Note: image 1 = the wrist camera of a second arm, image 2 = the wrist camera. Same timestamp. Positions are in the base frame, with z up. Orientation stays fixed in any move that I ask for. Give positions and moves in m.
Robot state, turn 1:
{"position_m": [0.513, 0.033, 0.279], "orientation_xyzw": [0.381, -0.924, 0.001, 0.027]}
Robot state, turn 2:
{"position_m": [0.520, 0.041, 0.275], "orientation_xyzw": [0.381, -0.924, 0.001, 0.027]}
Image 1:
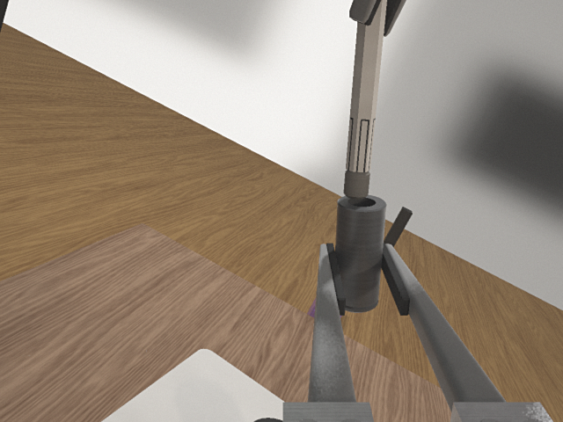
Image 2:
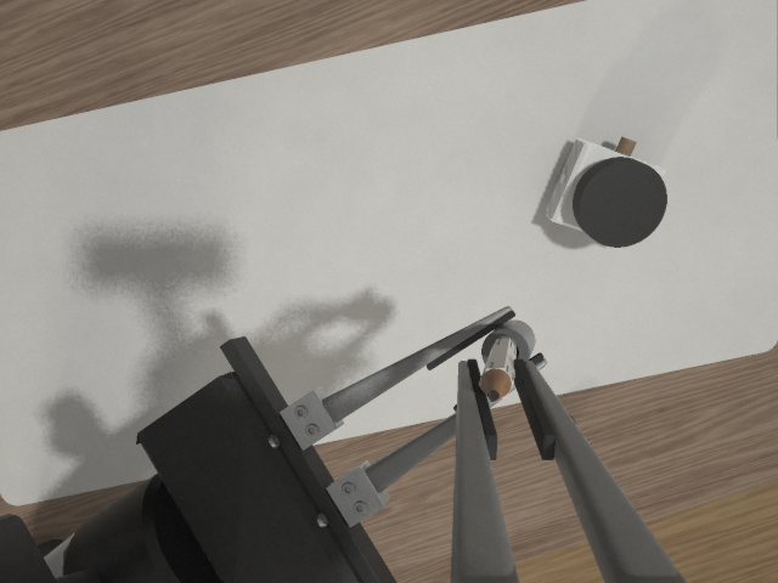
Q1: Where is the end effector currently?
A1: [0.520, 0.041, 0.275]
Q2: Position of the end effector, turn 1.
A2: [0.513, 0.033, 0.279]
